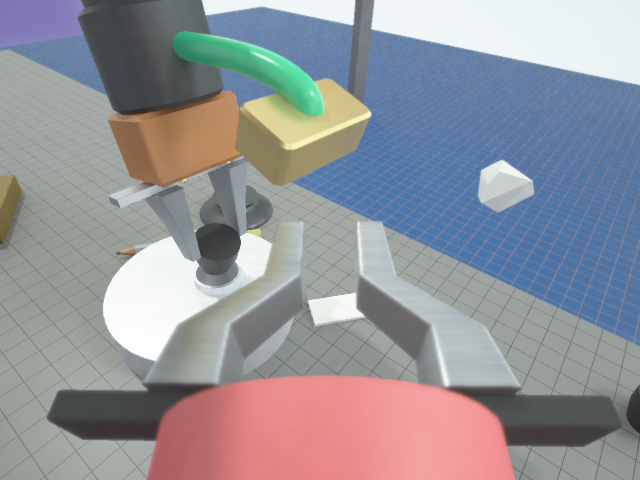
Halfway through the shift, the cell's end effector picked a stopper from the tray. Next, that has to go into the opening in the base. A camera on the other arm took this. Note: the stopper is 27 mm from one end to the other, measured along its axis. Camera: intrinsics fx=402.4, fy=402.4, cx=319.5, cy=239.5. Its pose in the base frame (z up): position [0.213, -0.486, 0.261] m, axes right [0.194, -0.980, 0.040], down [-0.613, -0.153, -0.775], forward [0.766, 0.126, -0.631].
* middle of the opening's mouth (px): (217, 271)
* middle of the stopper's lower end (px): (215, 262)
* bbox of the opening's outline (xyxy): [195, 257, 238, 286]
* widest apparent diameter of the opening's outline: 43 px
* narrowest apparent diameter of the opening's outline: 28 px
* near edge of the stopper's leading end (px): (216, 275)
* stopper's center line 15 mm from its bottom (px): (216, 250)
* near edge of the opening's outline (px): (219, 285)
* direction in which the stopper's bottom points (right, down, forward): [-0.24, 0.61, 0.75]
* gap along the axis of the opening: 0.88 cm
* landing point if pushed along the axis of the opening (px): (216, 270)
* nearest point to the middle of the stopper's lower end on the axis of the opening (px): (216, 262)
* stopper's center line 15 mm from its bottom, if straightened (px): (212, 247)
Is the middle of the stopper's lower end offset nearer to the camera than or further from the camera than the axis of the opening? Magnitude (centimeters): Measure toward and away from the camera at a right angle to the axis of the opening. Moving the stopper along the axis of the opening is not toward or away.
further, 0.09 cm
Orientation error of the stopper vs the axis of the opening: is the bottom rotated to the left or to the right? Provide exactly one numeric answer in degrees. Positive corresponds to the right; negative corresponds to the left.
-8
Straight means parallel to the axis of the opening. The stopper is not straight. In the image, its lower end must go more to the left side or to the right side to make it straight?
right
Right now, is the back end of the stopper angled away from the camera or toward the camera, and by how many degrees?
Toward the camera, 14 degrees
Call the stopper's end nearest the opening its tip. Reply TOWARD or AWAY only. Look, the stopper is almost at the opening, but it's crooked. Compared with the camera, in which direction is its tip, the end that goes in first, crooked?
AWAY
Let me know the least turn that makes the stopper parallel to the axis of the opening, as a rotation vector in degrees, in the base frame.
[-14, 9, 0]
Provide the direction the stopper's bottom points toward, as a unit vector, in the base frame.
[0.15, 0.24, -0.96]
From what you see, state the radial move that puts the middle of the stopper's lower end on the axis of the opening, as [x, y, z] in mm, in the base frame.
[-0.6, -0.9, 0.0]
